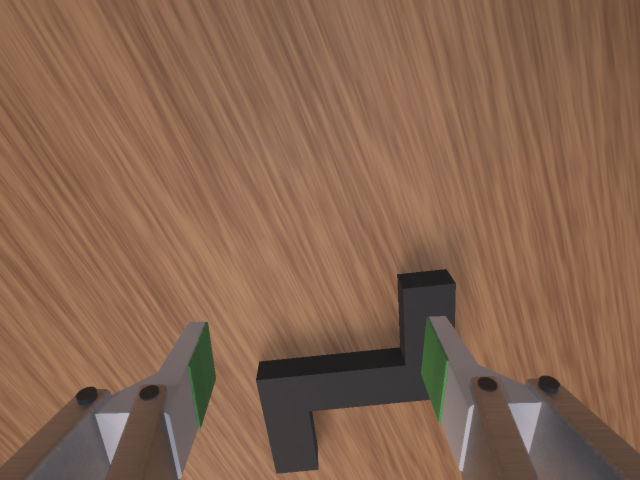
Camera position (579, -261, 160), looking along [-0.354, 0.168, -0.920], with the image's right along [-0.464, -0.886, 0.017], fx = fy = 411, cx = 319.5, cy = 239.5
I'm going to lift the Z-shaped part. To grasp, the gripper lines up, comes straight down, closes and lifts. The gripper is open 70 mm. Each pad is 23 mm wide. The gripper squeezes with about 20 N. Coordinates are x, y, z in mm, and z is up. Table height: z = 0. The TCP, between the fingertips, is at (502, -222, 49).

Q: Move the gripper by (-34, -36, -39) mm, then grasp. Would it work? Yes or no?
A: Yes
